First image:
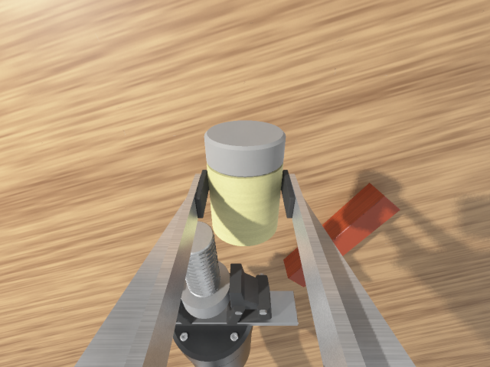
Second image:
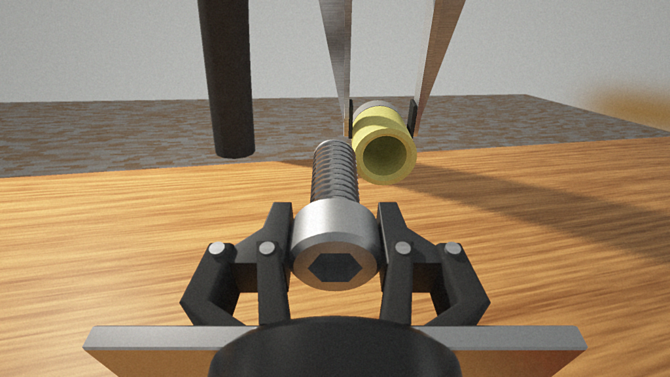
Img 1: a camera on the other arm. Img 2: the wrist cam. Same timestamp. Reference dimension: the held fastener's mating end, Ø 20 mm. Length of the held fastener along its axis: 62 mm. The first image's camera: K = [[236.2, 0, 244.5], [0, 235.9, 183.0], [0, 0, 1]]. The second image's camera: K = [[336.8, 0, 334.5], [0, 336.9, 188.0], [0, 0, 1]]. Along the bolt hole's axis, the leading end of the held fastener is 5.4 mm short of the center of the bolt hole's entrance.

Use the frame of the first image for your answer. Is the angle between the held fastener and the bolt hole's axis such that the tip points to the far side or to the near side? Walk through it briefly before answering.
Tip at [193, 236]
50 mm back along its center line: [205, 285]
If it were straight, that would be at [203, 298]
The difference has a component of 12.6 px to the far side
At about 1.51 px/mm, that's 12.6 / 1.51 = 8.3 mm
Its rear end leans asin(8.3 / 50) = 10° that way, so its tip points to the near side
Answer: Near side

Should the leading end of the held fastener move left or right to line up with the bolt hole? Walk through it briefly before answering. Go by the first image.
Tip at [193, 236], bolt hole at [244, 222]
Gap along the axis ≈ 5.4 mm
Pushed straight in, it lands at [191, 227]
Its miss has a component of 53.4 px left
Scale that way ≈ 2.16 px/mm
Offset = 53.4 / 2.16 = 24.7 mm
Answer: Right

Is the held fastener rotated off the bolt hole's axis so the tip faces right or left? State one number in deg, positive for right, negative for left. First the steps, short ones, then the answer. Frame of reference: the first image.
Tip at [193, 236]
50 mm back along its center line: [205, 285]
If it were straight, that would be at [203, 298]
The difference has a component of 2.5 px right
At about 1.71 px/mm, that's 2.5 / 1.71 = 1.5 mm
Its rear end leans asin(1.5 / 50) = 2° that way, so its tip points left
Answer: -2

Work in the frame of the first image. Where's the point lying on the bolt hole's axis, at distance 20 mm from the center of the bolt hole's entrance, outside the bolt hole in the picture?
[244, 251]

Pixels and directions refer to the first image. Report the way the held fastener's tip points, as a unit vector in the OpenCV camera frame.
[0.00, -0.75, -0.66]

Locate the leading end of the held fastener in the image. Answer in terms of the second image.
[334, 156]

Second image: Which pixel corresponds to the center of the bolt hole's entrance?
[385, 158]

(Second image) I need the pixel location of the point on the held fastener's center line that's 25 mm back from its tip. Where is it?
[334, 192]

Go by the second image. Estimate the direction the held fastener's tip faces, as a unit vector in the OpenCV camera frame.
[0.00, -0.66, 0.75]

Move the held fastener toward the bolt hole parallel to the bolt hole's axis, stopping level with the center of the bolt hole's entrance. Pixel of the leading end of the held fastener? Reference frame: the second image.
[334, 151]
